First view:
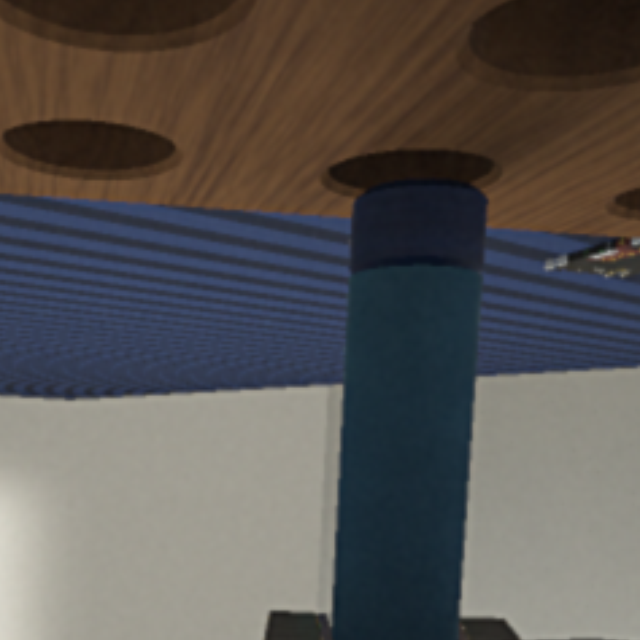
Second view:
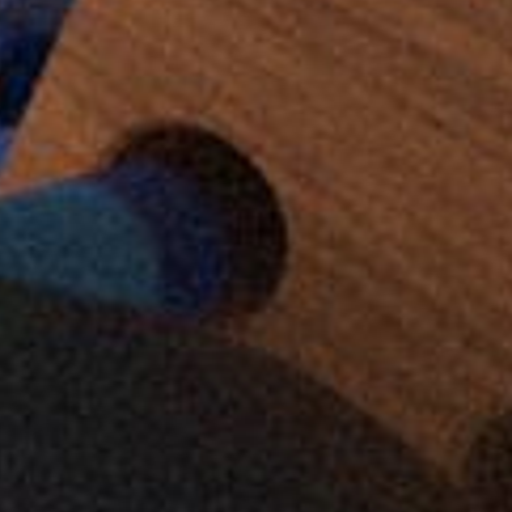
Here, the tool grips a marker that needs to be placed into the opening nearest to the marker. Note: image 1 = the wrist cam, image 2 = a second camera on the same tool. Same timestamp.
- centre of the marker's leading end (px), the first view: (419, 194)
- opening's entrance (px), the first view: (409, 177)
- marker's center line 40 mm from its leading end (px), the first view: (398, 547)
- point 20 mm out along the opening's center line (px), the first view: (398, 359)
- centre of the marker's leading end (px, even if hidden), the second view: (159, 240)
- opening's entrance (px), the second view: (180, 225)
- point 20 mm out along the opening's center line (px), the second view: (5, 271)
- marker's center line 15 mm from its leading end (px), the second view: (29, 275)
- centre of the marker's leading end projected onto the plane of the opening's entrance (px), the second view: (173, 236)
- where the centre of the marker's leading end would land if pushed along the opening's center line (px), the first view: (420, 178)

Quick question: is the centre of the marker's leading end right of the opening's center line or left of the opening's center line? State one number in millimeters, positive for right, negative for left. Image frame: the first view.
1.3

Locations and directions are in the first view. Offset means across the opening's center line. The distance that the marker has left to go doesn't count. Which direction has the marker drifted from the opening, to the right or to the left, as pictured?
It has drifted to the right.
